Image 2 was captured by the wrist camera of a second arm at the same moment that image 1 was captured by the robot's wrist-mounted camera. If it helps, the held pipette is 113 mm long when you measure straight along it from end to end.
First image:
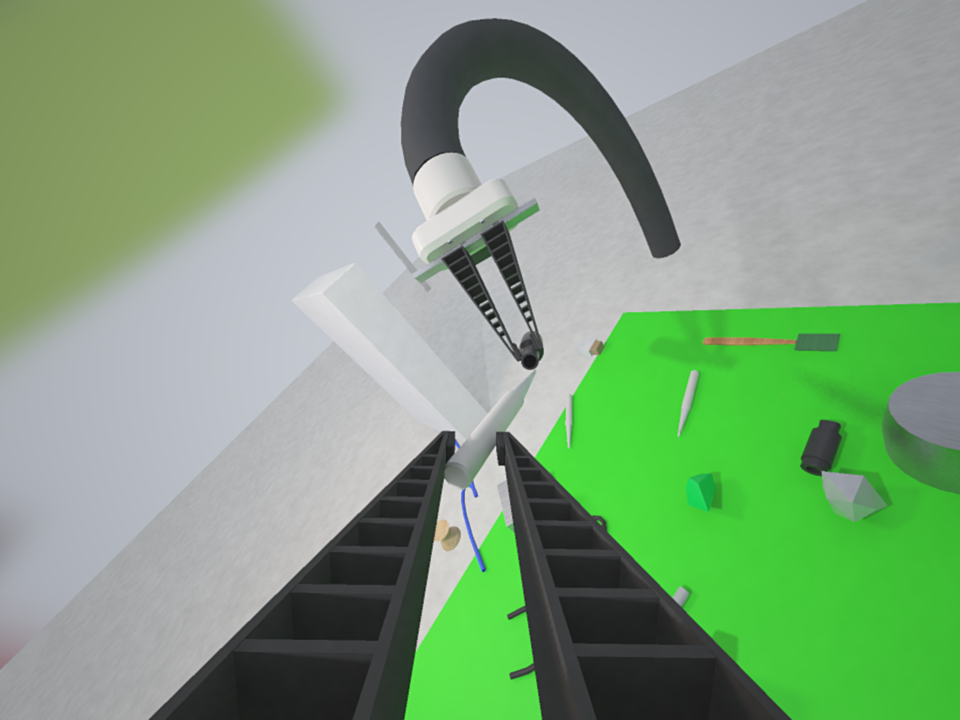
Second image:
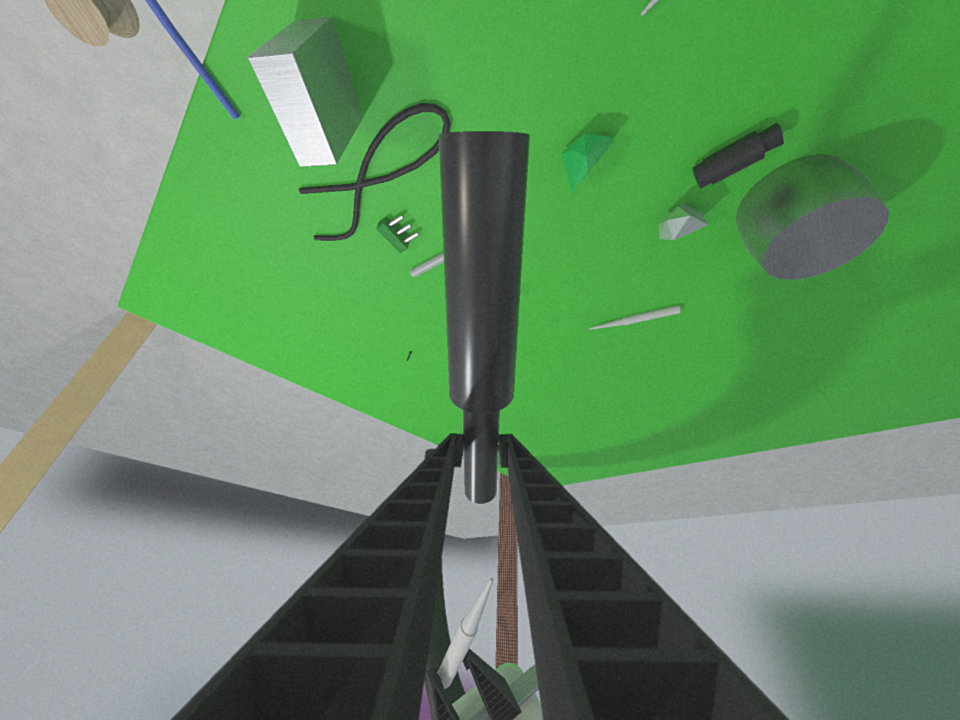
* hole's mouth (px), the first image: [529, 361]
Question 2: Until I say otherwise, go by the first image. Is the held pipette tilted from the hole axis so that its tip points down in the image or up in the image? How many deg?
7 degrees up
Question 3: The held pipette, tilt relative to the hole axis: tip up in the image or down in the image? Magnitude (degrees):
7 degrees up
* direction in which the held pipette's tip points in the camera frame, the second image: [0.26, -0.85, -0.46]
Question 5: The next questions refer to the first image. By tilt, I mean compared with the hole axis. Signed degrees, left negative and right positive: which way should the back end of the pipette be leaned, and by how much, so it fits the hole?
+13°
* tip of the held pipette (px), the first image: [535, 371]
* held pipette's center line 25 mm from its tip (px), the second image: [478, 606]
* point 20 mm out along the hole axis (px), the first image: [529, 366]
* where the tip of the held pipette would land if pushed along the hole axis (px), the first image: [535, 355]
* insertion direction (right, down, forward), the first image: [0.16, -0.18, 0.97]
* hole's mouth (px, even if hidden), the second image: [480, 490]
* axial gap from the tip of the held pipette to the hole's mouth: 60.7 mm
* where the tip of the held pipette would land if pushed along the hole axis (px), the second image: [494, 495]
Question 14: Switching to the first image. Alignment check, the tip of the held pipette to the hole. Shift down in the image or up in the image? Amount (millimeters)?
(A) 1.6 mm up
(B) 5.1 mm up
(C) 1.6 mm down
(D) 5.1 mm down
D
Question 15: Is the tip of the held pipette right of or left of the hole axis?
right
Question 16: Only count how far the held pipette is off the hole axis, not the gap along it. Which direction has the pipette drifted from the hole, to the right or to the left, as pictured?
It has drifted to the right.
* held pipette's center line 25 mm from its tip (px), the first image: [524, 385]
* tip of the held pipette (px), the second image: [491, 579]
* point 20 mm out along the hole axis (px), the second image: [480, 521]
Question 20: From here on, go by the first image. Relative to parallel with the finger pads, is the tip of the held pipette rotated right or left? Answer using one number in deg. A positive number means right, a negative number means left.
22
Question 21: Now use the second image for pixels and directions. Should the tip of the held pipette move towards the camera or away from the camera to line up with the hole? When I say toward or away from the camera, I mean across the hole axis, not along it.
away
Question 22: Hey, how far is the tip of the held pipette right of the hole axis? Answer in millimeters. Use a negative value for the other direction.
6.2
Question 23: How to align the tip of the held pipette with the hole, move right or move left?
left
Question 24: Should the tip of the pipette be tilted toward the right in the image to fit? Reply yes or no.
no
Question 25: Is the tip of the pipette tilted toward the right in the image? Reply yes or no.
yes
